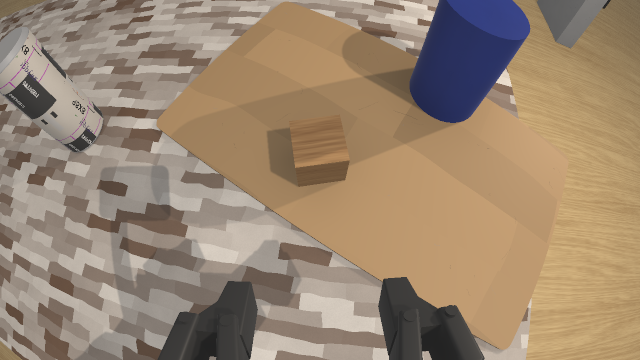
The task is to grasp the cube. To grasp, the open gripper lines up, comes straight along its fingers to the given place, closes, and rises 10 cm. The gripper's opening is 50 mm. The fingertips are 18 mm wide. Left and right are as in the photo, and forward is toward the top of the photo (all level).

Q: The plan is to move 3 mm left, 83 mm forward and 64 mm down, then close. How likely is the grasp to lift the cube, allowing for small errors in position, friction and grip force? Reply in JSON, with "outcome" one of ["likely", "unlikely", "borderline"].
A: {"outcome": "borderline"}

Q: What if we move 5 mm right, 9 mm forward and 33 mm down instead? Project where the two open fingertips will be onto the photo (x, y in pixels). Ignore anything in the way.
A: (277, 279) and (375, 276)

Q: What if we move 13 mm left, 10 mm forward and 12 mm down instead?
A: (232, 272) and (344, 271)

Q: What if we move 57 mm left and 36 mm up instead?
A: (82, 276) and (208, 290)

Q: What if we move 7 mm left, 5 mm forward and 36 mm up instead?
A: (208, 278) and (381, 277)

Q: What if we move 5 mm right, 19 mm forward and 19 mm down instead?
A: (275, 256) and (382, 253)

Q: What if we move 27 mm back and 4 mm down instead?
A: (255, 359) and (379, 356)

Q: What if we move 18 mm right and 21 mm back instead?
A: (299, 350) and (423, 341)
